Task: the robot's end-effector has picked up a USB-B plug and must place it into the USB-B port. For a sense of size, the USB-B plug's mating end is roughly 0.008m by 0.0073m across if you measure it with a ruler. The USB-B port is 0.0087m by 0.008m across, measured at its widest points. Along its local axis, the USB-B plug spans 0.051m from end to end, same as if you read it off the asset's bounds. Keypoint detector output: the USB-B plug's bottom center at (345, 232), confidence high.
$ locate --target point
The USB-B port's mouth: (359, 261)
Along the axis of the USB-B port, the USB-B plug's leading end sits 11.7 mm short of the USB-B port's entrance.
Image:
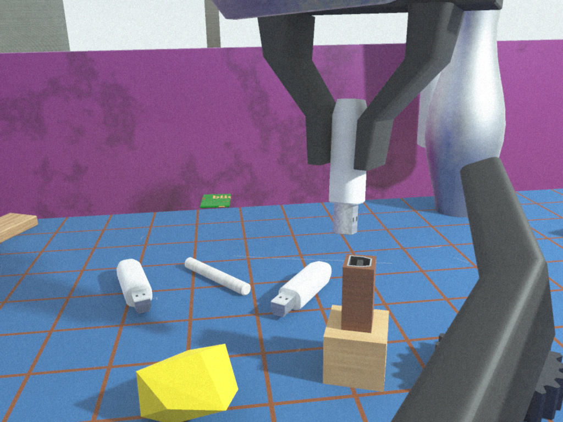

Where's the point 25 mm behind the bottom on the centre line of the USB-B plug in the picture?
(348, 168)
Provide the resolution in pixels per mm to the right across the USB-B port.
2.6
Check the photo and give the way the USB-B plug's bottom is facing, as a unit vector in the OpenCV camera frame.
[-0.03, 0.99, 0.14]
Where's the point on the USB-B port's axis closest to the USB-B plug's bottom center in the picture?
(360, 233)
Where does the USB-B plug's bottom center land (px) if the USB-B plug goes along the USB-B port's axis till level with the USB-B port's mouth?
(344, 260)
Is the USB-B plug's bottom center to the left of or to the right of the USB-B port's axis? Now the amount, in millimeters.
5.9 mm left
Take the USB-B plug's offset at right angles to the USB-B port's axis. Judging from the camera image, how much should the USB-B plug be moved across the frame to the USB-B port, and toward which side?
5.9 mm toward the right
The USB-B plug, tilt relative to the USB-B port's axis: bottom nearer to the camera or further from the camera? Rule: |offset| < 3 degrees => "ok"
nearer
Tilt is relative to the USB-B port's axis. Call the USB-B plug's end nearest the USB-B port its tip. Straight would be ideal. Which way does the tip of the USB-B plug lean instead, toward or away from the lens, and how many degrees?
Toward the lens, 11.6°
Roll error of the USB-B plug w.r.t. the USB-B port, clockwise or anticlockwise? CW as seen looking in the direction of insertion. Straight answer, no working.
clockwise
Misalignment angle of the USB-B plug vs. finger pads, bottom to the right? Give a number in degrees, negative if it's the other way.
3.1
